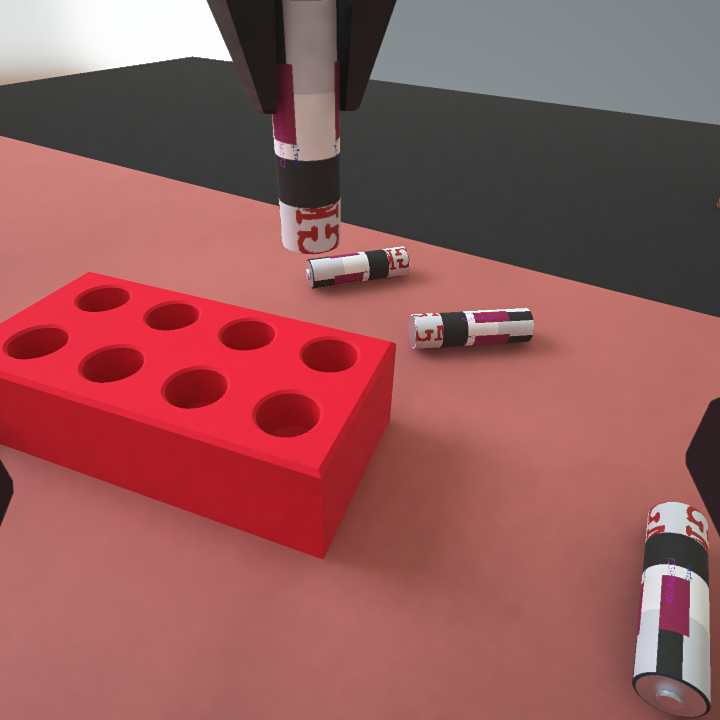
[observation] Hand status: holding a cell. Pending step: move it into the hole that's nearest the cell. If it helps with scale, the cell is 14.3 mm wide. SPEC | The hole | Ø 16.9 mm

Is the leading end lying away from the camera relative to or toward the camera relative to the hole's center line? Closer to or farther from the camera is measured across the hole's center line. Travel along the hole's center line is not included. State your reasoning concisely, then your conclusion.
Leading end at (311, 242), hole at (330, 353)
Gap along the axis ≈ 39.1 mm
Pushed straight in, it lands at (315, 368)
Its miss has a component of 14.8 px toward the camera
Scale that way ≈ 2.04 px/mm
Offset = 14.8 / 2.04 = 7.3 mm
So: toward
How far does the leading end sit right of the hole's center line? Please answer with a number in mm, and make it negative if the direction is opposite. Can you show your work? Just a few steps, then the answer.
Leading end at (311, 242), hole at (330, 353)
Gap along the axis ≈ 39.1 mm
Pushed straight in, it lands at (315, 368)
Its miss has a component of 14.9 px left
Scale that way ≈ 3.4 px/mm
Offset = 14.9 / 3.4 = 4.4 mm
So: -4.4
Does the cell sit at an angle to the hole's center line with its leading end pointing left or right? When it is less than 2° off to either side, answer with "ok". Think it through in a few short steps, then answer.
Leading end at (311, 242)
30 mm back along its center line: (305, 110)
If it were straight, that would be at (307, 110)
The difference has a component of 2.1 px left
At about 4.76 px/mm, that's 2.1 / 4.76 = 0.4 mm
Its tail end leans asin(0.4 / 30) = 1° that way, so its leading end points right
So: ok
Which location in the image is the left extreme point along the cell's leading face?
(282, 242)
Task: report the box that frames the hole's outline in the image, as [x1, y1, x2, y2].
[301, 337, 358, 370]
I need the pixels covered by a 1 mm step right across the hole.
3.3
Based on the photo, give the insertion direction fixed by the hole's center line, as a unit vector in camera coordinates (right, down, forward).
[-0.03, 0.80, 0.60]
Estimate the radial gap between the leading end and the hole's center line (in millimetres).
8.5
